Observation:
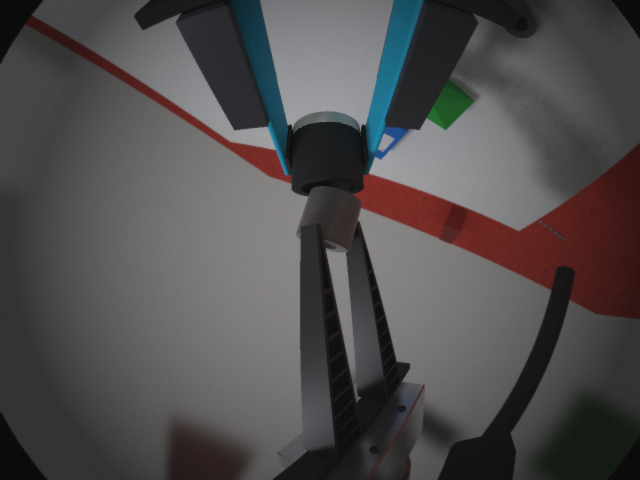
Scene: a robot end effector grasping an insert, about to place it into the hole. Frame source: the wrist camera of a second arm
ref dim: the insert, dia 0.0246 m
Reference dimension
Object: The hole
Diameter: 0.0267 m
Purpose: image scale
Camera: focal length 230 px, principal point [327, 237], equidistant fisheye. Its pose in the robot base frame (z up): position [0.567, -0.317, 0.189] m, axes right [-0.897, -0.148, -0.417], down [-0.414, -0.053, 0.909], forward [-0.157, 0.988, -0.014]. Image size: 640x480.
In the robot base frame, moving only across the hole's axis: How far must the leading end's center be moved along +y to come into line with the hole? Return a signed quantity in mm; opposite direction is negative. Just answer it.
7.6

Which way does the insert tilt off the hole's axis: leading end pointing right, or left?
Right

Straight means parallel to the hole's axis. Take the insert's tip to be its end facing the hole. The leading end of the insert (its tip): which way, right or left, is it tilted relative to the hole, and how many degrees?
Right, 17°

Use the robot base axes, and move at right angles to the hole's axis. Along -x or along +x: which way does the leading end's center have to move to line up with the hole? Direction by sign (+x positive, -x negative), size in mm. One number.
1.9

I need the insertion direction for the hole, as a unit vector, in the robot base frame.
[0.42, 0.12, -0.90]

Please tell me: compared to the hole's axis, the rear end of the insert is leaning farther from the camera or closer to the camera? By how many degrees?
10 degrees closer

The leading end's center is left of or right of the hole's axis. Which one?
Right

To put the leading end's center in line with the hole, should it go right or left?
Left

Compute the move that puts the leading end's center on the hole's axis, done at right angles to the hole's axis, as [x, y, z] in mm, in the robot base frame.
[1.9, 7.6, 1.9]

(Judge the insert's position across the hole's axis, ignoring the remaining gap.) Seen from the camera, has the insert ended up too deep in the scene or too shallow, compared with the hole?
Too shallow

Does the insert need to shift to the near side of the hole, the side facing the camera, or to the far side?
far

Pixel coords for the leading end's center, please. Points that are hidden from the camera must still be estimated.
[335, 199]

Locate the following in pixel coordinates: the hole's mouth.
[327, 189]

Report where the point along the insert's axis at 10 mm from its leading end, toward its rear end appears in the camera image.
[329, 219]

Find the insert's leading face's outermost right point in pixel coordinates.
[361, 206]

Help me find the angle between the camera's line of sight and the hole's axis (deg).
74

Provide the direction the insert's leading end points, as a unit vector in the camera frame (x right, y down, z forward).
[0.28, -0.94, 0.21]

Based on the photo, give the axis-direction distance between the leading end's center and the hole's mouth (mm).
7.1

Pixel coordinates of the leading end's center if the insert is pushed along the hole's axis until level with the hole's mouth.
[335, 184]

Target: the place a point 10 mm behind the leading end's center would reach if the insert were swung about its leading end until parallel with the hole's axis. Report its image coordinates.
[336, 220]

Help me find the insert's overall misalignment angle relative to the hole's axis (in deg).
20
